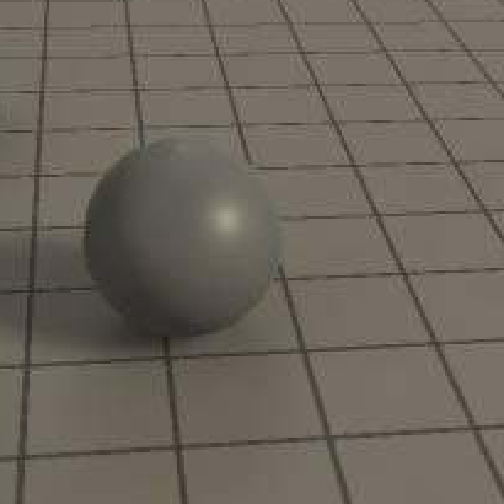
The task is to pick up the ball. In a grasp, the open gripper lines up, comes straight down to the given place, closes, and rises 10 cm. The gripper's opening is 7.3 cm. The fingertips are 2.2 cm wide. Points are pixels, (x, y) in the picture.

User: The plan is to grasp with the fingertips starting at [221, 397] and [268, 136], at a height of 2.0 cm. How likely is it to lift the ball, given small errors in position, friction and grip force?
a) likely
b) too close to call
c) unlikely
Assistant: b
